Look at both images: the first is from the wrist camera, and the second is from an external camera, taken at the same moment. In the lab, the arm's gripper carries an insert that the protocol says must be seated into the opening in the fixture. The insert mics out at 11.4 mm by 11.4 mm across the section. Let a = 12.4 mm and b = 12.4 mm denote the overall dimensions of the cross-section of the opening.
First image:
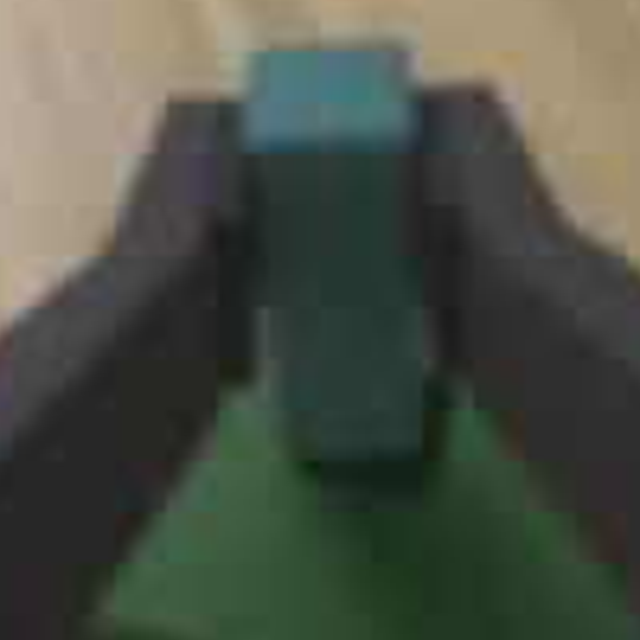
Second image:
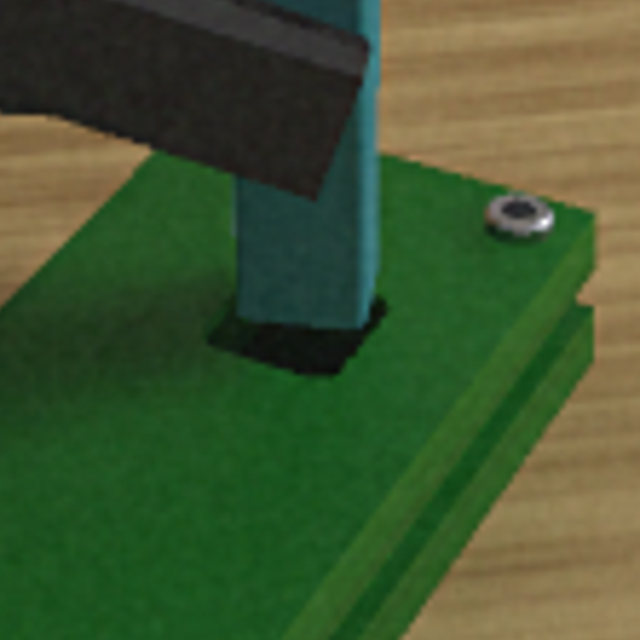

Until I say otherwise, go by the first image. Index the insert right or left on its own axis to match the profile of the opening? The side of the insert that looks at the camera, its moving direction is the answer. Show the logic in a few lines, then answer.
Across its tip, its midline runs from [291, 410] to [407, 403]
Matched to the opening, that would run from [293, 395] to [405, 418]
So it's rolled about 18° right
Final answer: left
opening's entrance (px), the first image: [375, 423]
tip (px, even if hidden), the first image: [349, 406]
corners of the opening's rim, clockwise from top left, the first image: [326, 355], [461, 382], [427, 497], [284, 466]
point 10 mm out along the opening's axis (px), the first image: [373, 350]
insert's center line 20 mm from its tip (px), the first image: [338, 245]
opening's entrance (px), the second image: [295, 320]
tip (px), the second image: [308, 293]
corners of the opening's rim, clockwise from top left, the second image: [264, 265], [389, 302], [327, 379], [200, 338]
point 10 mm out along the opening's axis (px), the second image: [294, 224]
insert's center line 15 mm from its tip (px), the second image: [307, 147]
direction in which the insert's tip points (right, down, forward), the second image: [0.03, 0.93, 0.37]
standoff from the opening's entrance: 1.5 mm
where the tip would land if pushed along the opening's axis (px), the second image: [308, 307]
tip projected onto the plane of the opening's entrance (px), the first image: [349, 417]
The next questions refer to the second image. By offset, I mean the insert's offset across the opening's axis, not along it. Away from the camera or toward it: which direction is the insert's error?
Away from the camera.
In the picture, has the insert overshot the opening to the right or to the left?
It has overshot to the right.
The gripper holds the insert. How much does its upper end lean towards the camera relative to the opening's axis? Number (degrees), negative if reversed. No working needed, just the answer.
-1
